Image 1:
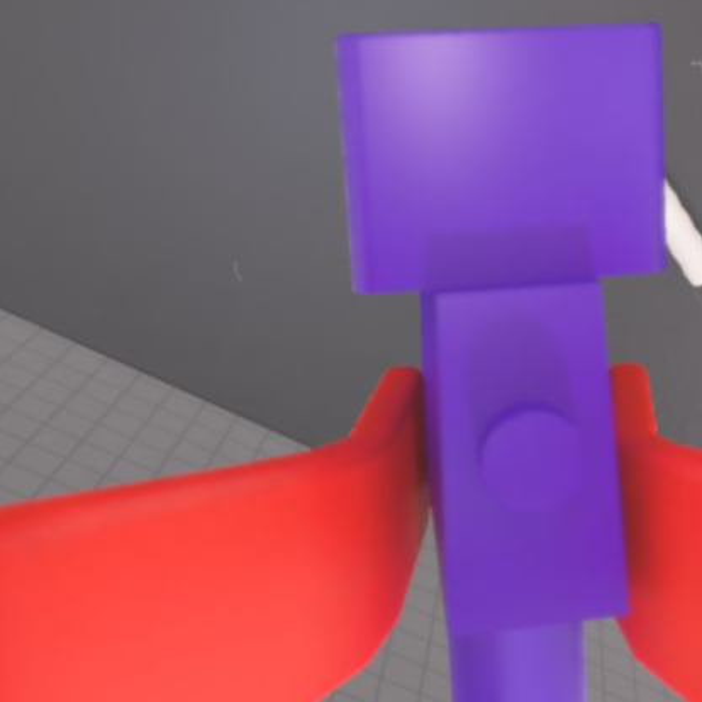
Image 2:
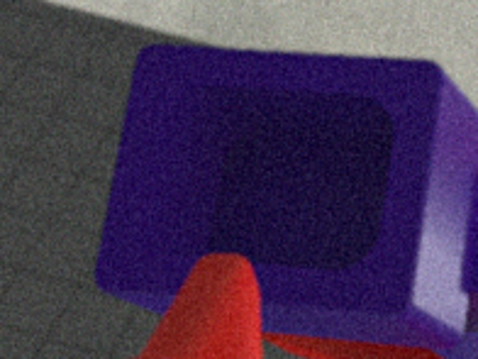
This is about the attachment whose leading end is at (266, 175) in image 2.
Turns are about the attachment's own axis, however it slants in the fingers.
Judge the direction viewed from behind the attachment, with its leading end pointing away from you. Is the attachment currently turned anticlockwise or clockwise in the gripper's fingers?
clockwise
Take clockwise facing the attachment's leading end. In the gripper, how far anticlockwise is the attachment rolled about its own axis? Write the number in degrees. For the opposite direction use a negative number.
10
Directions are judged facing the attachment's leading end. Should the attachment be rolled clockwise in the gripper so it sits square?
yes
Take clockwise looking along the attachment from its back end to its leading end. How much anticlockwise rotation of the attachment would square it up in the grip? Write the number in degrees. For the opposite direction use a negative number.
10
